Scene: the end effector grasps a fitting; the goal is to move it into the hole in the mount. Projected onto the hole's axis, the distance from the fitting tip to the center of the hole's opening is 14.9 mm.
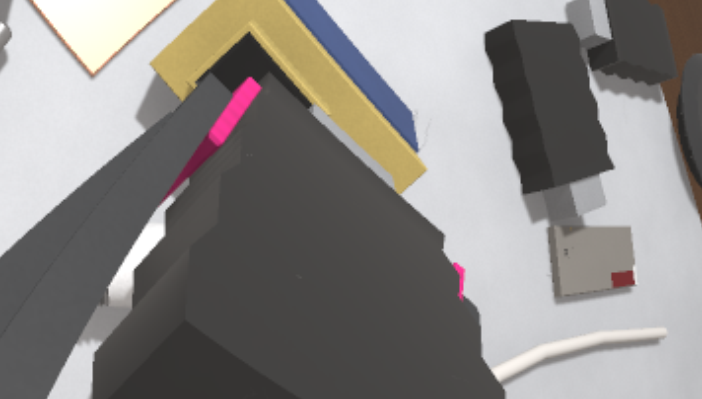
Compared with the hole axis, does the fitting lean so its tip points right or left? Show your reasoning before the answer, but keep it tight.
Tip at [329, 162]
50 mm back along its center line: [329, 328]
If it were straight, that would be at [360, 294]
The difference has a component of 35.7 px left
At about 8.99 px/mm, that's 35.7 / 8.99 = 4.0 mm
Its tail end leans asin(4.0 / 50) = 5° that way, so its tip points right
Final answer: right
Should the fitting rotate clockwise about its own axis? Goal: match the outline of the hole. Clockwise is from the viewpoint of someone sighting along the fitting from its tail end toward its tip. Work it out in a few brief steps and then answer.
Across its tip, its midline runs from [292, 127] to [366, 195]
Matched to the hole, that would run from [294, 125] to [363, 197]
So it's rolled about 4° counterclockwise
Final answer: yes
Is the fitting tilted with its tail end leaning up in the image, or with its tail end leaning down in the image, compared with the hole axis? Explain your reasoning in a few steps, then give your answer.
Tip at [329, 162]
50 mm back along its center line: [329, 328]
If it were straight, that would be at [360, 294]
The difference has a component of 32.3 px down in the image
At about 7.72 px/mm, that's 32.3 / 7.72 = 4.2 mm
Its tail end leans asin(4.2 / 50) = 5° that way, so its tip points up in the image
Final answer: down
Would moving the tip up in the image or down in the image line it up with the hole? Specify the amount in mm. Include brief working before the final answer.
Tip at [329, 162], hole at [257, 98]
Gap along the axis ≈ 14.9 mm
Pushed straight in, it lands at [325, 141]
Its miss has a component of 47.5 px down in the image
Scale that way ≈ 4.77 px/mm
Offset = 47.5 / 4.77 = 10.0 mm
Final answer: up, 10.0 mm
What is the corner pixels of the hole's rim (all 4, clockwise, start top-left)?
[200, 82], [248, 38], [315, 114], [268, 156]
